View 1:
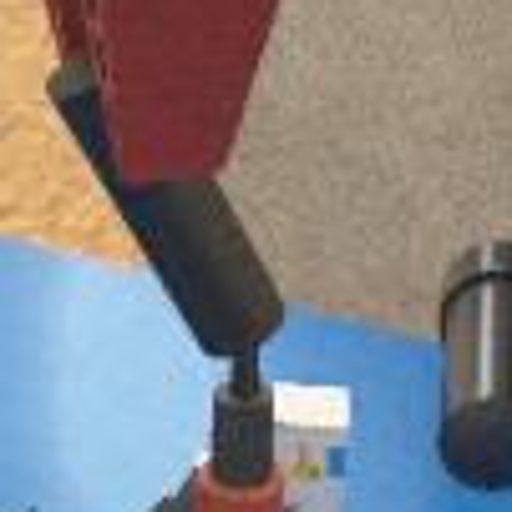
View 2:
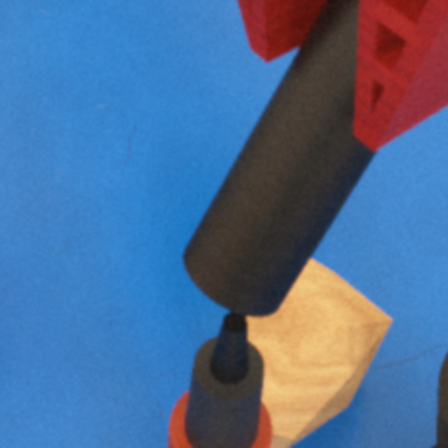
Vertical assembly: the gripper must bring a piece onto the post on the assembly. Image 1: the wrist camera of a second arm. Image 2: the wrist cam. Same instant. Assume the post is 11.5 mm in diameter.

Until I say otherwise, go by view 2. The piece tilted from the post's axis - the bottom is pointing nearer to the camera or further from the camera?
Nearer
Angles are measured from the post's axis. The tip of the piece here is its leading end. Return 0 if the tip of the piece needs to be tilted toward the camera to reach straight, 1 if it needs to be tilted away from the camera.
1
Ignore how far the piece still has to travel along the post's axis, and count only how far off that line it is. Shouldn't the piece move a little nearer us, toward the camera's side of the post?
Yes
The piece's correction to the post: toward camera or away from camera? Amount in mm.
Toward camera, 4.4 mm.
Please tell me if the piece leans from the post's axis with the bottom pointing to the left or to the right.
Left
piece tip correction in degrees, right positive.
20.4
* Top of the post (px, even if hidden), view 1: [246, 335]
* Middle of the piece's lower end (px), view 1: [243, 328]
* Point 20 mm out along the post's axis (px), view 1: [251, 223]
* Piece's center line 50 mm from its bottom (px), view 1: [95, 70]
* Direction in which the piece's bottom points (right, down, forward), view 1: [0.47, 0.63, 0.62]
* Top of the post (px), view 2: [235, 322]
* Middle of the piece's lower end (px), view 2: [231, 278]
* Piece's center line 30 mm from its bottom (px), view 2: [336, 103]
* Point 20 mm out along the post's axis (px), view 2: [247, 229]
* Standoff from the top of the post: 3.6 mm
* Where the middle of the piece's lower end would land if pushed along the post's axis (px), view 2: [229, 293]
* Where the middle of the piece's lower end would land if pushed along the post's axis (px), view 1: [242, 348]
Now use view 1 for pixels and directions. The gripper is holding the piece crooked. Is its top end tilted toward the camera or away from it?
toward
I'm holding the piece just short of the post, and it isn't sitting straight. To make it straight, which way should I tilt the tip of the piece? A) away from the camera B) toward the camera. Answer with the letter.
B
